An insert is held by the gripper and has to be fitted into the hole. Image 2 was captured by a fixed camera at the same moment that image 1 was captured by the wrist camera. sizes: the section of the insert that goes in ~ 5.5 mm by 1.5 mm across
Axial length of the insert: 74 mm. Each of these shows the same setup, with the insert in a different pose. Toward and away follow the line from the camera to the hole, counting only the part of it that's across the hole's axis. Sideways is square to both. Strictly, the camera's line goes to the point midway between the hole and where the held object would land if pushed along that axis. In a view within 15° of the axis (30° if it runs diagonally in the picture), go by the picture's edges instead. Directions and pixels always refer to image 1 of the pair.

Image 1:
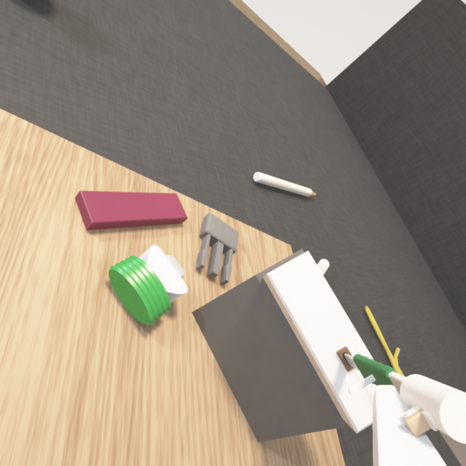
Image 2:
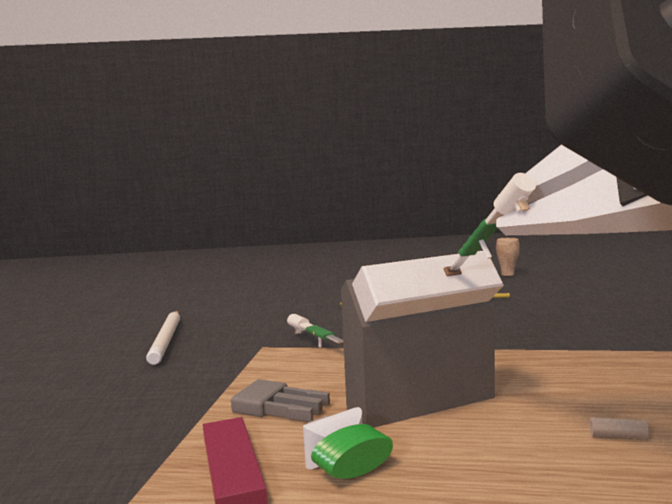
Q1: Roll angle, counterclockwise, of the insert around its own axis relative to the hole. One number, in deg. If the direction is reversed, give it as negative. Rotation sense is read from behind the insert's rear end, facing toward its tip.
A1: 0.0
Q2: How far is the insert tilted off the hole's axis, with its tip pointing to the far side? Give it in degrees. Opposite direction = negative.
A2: 0.0
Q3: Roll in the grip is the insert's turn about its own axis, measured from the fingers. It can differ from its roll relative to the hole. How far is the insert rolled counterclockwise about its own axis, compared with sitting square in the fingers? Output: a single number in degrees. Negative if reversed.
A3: 29.0

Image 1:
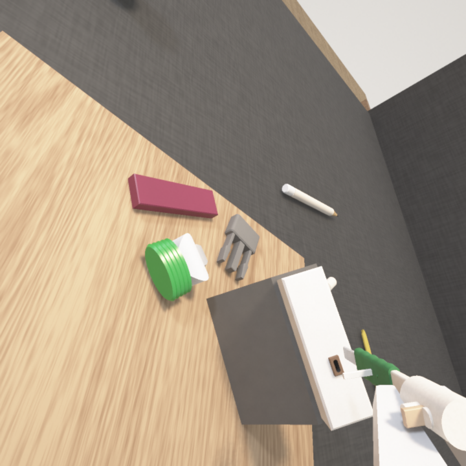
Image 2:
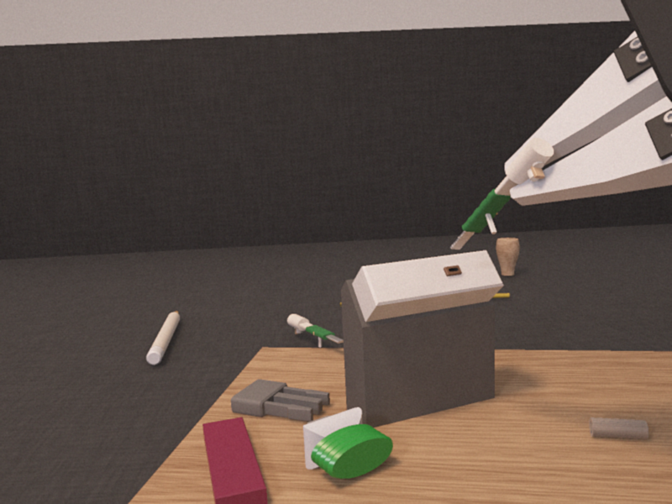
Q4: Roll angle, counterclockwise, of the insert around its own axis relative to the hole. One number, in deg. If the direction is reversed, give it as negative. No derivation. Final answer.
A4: -9.0
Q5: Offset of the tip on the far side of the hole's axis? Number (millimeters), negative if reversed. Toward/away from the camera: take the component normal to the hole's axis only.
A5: -7.5
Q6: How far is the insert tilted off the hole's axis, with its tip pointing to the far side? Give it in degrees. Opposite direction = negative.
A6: -2.3
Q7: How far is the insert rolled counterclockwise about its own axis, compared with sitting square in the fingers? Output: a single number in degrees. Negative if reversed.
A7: 8.0

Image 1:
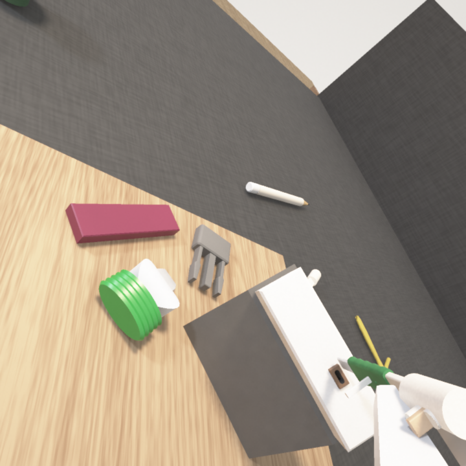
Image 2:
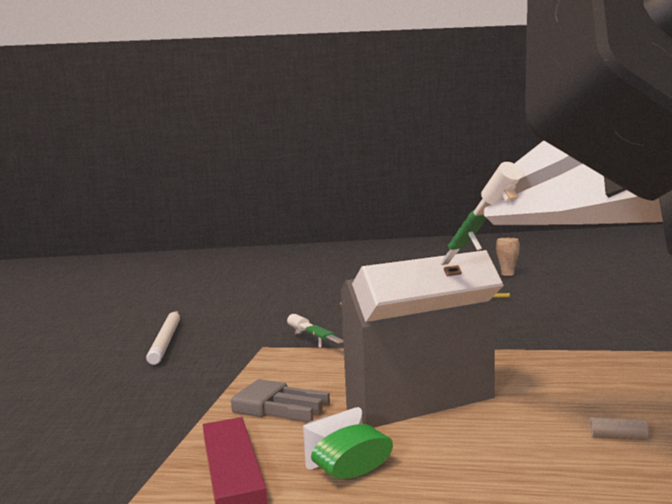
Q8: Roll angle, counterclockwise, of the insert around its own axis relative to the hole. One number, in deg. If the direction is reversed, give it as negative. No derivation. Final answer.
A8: 2.1
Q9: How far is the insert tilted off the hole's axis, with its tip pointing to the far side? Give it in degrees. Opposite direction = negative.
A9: -0.9
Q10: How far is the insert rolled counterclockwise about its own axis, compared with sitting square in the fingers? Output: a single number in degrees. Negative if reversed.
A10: 31.0

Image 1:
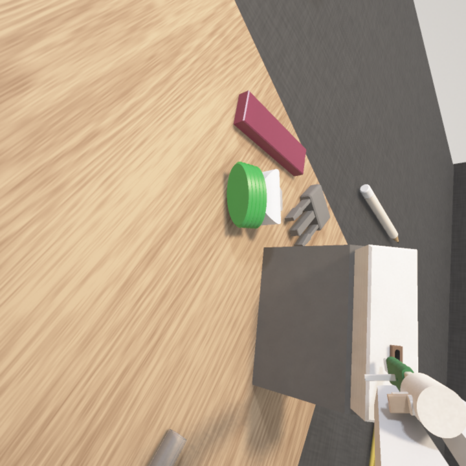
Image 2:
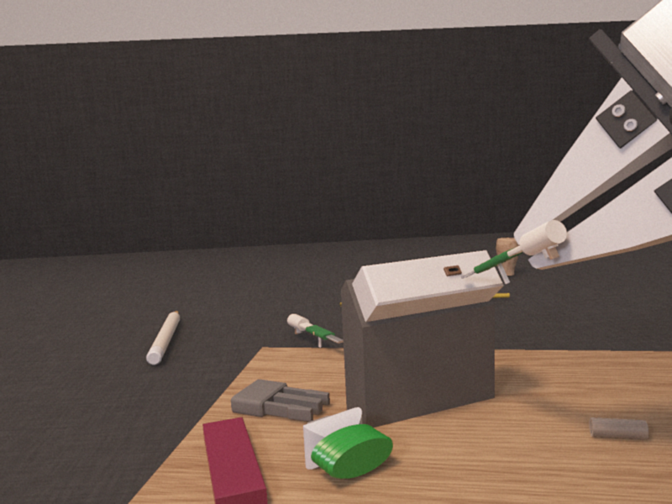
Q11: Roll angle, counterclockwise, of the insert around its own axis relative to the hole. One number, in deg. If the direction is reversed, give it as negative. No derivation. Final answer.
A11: 9.7
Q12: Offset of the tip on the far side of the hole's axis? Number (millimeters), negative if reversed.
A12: -5.0
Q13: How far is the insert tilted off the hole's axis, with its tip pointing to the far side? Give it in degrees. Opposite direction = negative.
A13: 15.5
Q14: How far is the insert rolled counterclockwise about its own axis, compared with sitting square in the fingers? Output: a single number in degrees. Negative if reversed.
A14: 3.7
